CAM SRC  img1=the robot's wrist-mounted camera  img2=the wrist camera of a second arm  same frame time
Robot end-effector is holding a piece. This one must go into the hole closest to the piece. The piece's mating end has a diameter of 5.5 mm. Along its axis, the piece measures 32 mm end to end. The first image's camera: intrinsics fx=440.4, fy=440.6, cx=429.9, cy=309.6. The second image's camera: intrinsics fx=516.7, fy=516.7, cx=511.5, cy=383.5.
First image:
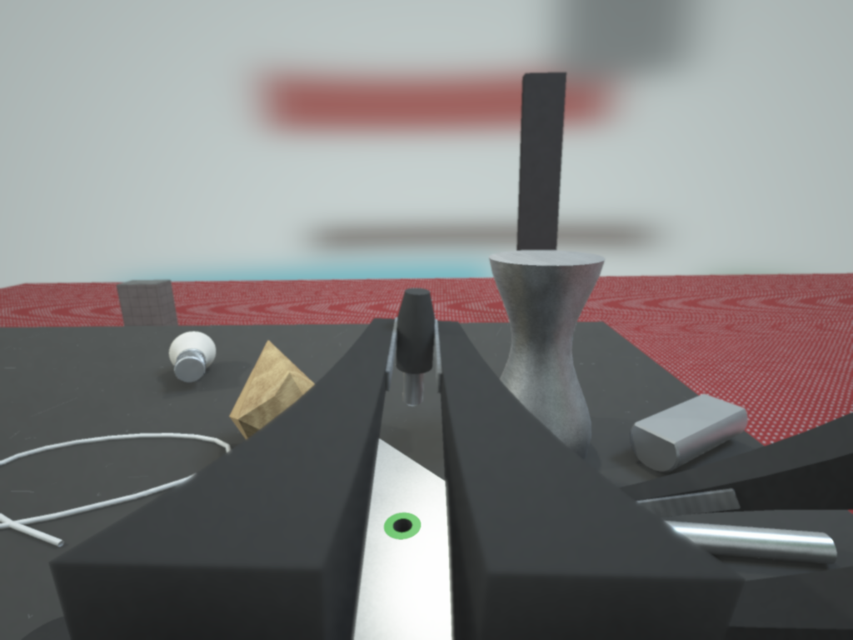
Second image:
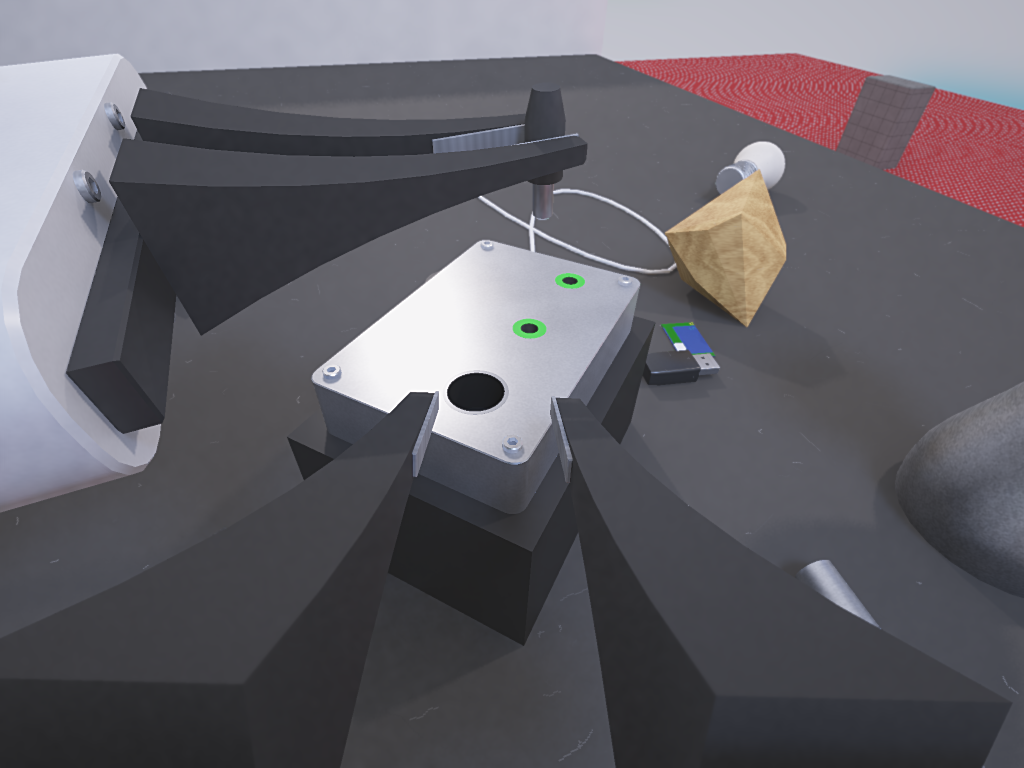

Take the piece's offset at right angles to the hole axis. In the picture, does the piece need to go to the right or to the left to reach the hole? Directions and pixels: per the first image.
It needs to go to the left.
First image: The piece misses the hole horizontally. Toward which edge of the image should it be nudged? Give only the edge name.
left
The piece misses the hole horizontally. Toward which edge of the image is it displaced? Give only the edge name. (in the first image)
right
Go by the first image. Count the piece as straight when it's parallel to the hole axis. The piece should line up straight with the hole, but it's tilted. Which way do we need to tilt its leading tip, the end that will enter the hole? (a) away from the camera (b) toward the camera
b
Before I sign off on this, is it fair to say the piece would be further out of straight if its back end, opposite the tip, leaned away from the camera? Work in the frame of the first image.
No
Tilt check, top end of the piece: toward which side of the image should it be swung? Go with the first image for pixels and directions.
Left
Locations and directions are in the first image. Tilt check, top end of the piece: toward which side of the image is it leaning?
Right
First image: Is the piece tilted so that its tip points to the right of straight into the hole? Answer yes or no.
no
